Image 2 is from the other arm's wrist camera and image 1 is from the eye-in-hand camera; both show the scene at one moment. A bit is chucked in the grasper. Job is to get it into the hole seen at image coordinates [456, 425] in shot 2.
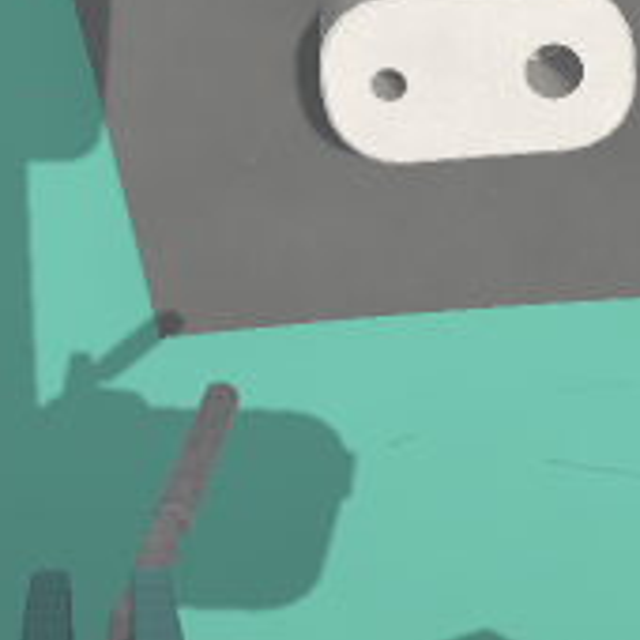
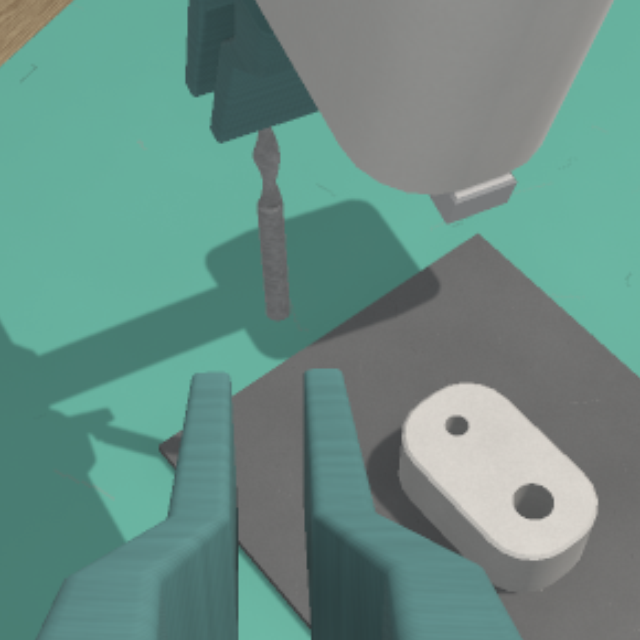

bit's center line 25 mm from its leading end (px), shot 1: (183, 491)
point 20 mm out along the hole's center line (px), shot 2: (463, 380)
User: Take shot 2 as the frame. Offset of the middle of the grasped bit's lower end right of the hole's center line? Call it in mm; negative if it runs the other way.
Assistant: -42.0
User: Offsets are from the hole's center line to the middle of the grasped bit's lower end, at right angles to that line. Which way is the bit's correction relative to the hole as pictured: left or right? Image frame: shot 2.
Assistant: Right
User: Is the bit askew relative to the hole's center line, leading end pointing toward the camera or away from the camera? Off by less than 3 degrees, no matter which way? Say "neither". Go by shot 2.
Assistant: toward
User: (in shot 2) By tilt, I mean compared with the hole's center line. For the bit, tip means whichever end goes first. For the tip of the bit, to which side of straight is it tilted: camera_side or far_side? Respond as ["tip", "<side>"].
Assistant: ["tip", "camera_side"]
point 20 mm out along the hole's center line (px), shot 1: (394, 135)
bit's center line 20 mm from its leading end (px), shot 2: (273, 246)
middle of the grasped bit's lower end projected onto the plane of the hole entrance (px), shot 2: (284, 410)
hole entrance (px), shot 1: (388, 85)
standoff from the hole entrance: 40.3 mm
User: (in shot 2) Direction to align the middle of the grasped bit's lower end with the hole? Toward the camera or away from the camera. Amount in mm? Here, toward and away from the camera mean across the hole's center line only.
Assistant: 2.1 mm toward
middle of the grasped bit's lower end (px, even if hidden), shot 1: (222, 394)
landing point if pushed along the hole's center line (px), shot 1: (239, 263)
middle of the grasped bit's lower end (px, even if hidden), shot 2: (278, 313)
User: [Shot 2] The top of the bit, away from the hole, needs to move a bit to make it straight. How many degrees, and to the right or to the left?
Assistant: 2° to the right
